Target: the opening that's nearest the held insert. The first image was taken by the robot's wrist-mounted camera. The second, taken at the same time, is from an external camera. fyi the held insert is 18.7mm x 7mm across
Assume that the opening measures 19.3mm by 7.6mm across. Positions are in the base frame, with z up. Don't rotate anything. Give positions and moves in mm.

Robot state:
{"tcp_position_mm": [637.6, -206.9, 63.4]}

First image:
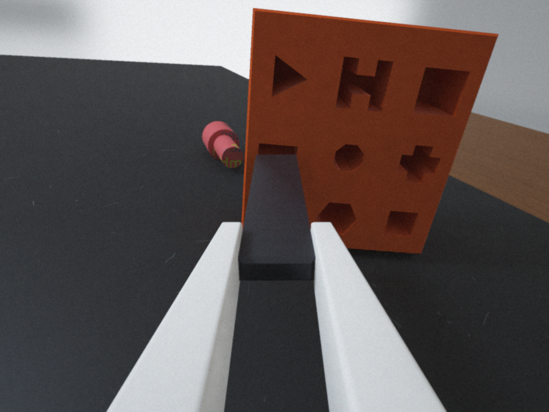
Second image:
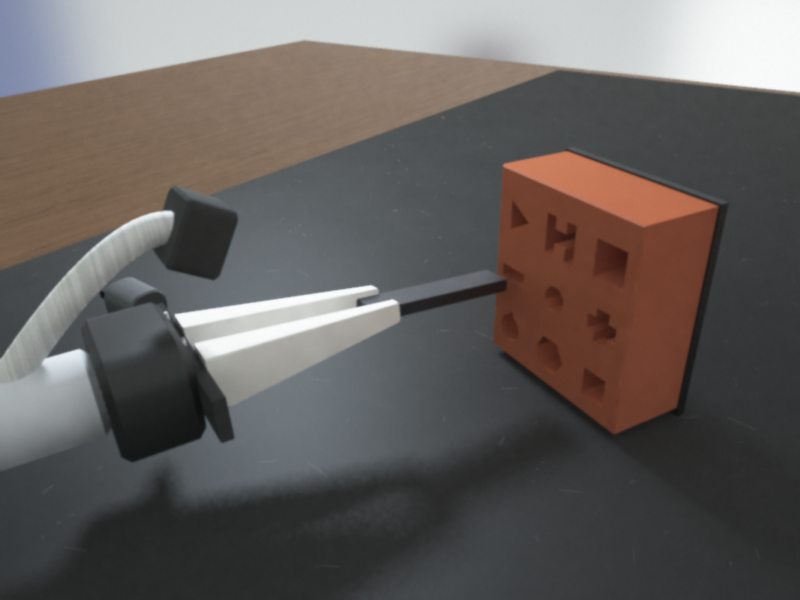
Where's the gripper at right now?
[637.6, -206.9, 63.4]

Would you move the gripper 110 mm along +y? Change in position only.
[0.0, 110.0, 0.0]
